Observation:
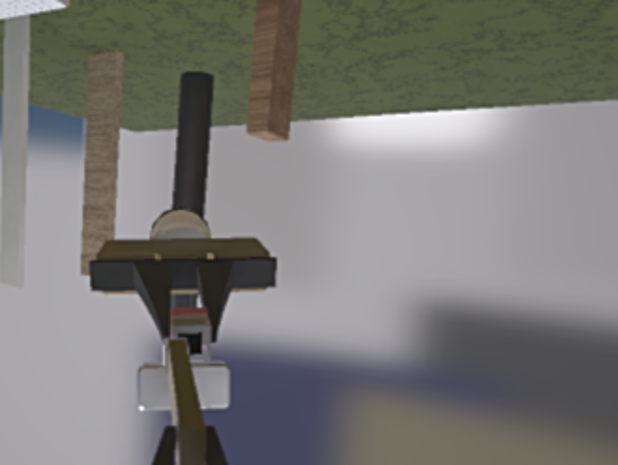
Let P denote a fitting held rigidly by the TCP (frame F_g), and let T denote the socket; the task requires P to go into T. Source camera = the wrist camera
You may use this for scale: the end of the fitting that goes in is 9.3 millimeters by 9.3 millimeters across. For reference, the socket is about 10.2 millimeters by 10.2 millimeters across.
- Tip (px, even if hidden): x=174, y=349
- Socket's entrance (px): x=190, y=343
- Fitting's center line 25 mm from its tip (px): x=178, y=371
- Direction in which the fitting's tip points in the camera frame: [-0.10, -0.20, 0.97]
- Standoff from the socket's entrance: 3.0 mm
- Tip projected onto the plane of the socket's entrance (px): x=174, y=346
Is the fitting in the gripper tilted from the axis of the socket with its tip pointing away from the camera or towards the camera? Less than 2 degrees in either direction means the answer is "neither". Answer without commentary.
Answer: Away
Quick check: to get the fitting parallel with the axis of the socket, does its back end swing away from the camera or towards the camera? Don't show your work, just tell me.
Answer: Away
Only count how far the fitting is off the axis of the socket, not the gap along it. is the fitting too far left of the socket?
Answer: yes
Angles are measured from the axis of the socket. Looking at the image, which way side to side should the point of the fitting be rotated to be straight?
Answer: Right
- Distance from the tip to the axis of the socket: 6.6 mm
